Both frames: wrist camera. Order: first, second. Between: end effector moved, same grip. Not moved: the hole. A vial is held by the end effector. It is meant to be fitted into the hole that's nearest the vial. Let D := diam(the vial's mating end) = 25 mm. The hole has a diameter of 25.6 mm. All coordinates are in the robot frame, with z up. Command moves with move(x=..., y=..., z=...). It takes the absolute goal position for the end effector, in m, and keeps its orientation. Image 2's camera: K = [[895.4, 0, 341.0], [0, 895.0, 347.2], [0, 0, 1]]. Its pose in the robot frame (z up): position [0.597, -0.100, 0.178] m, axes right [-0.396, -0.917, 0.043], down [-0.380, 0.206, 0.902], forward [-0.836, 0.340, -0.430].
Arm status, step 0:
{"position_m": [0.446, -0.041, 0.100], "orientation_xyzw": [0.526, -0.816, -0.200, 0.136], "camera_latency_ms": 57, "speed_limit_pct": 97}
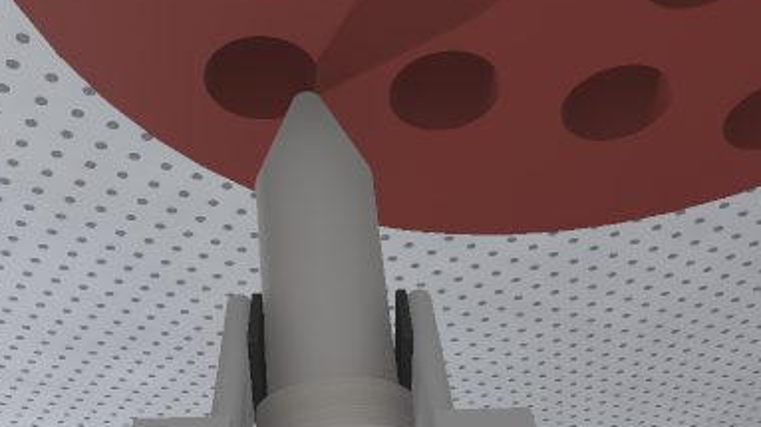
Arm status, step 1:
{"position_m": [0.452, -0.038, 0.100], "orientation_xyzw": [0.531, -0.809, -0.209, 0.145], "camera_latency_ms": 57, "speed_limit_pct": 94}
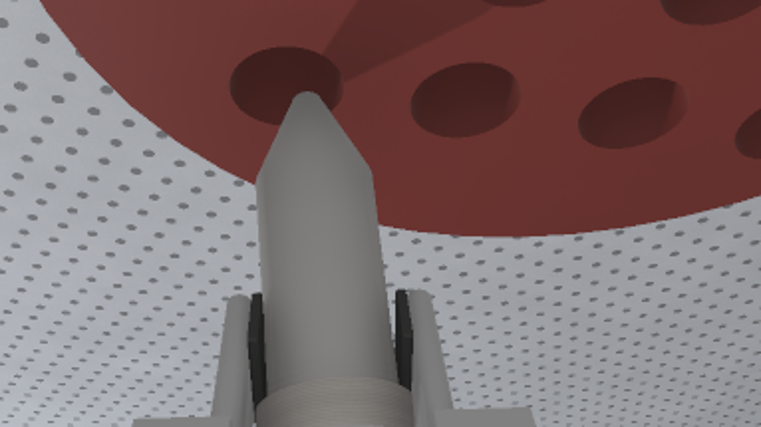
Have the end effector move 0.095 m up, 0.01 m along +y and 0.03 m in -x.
move(x=0.422, y=-0.028, z=0.195)
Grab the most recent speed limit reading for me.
94%
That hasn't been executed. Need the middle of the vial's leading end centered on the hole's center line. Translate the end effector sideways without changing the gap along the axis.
move(x=0.455, y=-0.035, z=0.100)
